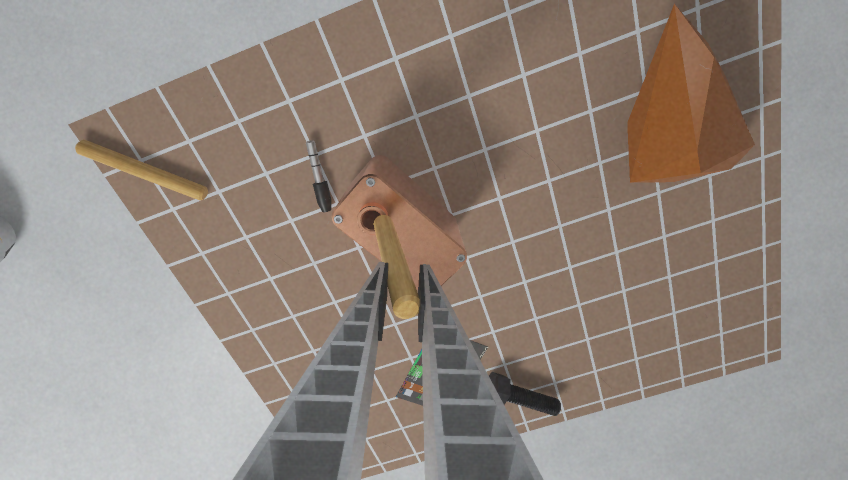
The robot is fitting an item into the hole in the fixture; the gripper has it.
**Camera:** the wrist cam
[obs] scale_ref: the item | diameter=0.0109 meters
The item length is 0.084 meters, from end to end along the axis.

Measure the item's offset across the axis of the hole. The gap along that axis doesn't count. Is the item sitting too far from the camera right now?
No
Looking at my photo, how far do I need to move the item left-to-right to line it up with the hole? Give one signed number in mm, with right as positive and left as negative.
-6.3 mm
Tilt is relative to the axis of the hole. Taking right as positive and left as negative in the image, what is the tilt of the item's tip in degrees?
-11°
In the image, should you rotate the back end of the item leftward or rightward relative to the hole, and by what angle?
Leftward, 11°
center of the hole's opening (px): (372, 220)
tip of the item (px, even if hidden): (383, 222)
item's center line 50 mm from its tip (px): (395, 265)
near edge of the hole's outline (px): (374, 211)
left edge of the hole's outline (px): (362, 218)
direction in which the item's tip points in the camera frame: [-0.21, -0.42, 0.88]
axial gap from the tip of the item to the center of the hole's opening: 4.5 mm
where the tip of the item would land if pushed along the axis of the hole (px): (383, 220)
